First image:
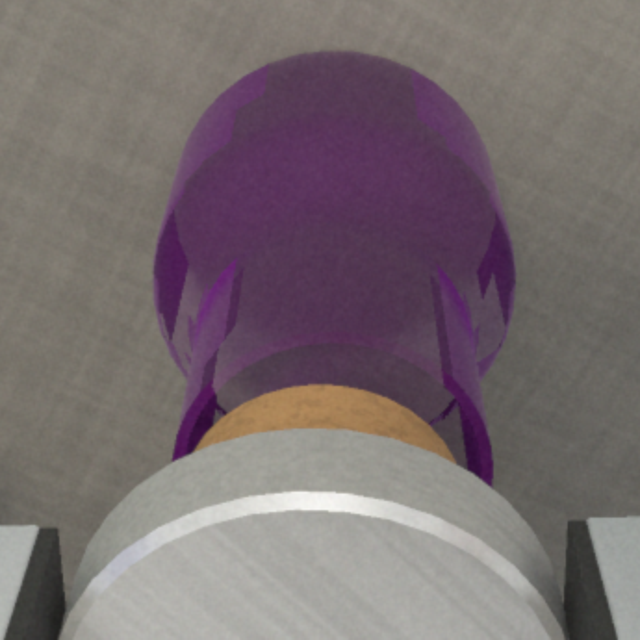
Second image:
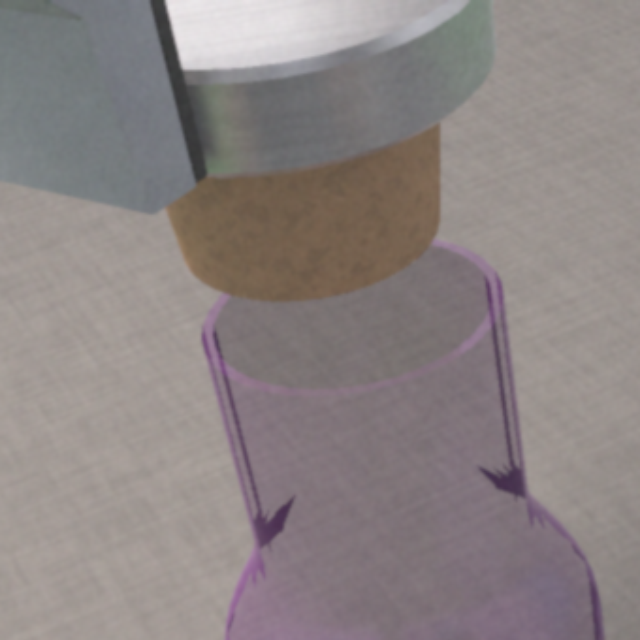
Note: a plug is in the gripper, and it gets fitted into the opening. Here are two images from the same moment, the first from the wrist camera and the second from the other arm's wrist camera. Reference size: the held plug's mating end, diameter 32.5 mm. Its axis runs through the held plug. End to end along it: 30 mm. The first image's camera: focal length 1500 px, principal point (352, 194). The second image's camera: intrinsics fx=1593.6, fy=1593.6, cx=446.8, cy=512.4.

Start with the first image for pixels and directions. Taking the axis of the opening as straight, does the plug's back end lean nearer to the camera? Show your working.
If it were straight, the plug would be seen about 34° from end-on
It's seen about 37° from end-on
Its back end leans 37 - 34 = 3° further from the camera, so its leading end points nearer to the camera
Answer: no
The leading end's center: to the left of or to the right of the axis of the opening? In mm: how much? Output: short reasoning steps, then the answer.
Leading end at (322, 505), opening at (332, 475)
Gap along the axis ≈ 10.4 mm
Pushed straight in, it lands at (323, 452)
Its miss has a component of 9.2 px to the left
Scale that way ≈ 9.05 px/mm
Offset = 9.2 / 9.05 = 1.0 mm
Answer: left, 1.0 mm
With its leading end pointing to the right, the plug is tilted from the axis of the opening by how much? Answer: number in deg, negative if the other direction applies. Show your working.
Leading end at (322, 505)
10 mm back along its center line: (319, 568)
If it were straight, that would be at (321, 564)
The difference has a component of 1.8 px to the left
At about 10.24 px/mm, that's 1.8 / 10.24 = 0.2 mm
Its back end leans asin(0.2 / 10) = 1° that way, so its leading end points to the right
Answer: 1
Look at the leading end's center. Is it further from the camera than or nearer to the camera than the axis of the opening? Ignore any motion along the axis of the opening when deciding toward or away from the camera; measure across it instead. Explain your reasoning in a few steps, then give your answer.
The first image: leading end at (322, 505), opening at (332, 475)
The second image: leading end at (311, 230), opening at (351, 309)
Let g be the gap along the axis, d the offset away from the first image's camera, and s the offset to the right in the first image
s ≈ -1.0 mm
In the first image it looks 3.1 mm out along the axis: 0.54 g + 0.84 d = 3.1
In the second image it looks 9.6 mm out along the axis: 0.87 g - 0.34 d + 0.36 s = 9.6
Solving: g = 10.3 mm, d = -2.9 mm
Answer: nearer
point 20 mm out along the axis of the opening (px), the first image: (331, 586)
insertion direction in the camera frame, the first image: [-0.01, -0.37, 0.93]
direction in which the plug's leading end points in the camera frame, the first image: [0.01, -0.42, 0.91]
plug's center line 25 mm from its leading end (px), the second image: (273, 19)
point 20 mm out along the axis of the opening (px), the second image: (321, 152)
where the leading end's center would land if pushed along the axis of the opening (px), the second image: (327, 308)
